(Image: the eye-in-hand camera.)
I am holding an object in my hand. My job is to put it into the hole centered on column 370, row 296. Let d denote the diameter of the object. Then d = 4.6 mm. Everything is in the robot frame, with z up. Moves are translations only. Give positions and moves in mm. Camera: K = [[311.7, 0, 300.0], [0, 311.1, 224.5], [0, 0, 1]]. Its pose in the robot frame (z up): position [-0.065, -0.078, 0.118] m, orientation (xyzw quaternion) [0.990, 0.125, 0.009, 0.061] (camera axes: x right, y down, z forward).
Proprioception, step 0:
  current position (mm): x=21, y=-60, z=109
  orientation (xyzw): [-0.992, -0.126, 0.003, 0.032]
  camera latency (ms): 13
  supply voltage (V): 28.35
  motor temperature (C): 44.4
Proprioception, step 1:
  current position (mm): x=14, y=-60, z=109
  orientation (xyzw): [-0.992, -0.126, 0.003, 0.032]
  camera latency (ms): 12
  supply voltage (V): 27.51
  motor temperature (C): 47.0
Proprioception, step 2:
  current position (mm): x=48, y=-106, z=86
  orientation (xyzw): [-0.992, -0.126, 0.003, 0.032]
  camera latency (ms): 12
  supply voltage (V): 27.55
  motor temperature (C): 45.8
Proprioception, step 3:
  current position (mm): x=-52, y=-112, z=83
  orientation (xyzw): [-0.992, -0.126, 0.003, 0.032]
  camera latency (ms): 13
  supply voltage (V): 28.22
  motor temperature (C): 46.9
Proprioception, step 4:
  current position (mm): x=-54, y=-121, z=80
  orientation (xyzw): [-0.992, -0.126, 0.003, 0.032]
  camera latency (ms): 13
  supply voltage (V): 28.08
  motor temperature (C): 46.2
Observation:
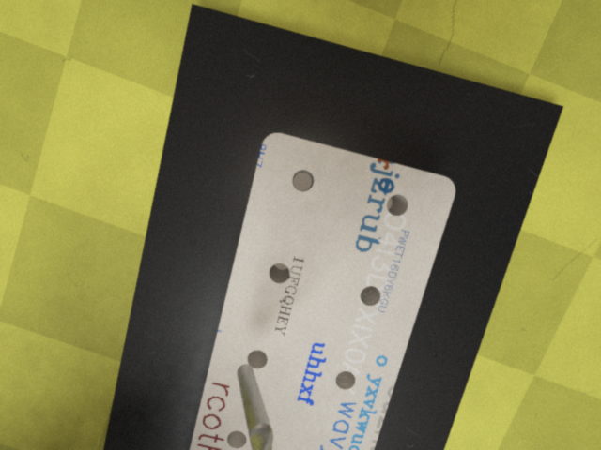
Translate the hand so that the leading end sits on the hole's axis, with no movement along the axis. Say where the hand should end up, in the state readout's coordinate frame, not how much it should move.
x=-22, y=-94, z=80
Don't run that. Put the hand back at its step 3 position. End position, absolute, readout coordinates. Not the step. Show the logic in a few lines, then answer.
Now at x=-54, y=-121, z=80
Move by x=2, y=9, z=3
x: -54 + 2 = -52
y: -121 + 9 = -112
z: 80 + 3 = 83
So: x=-52, y=-112, z=83
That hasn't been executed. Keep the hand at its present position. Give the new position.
x=-54, y=-121, z=80
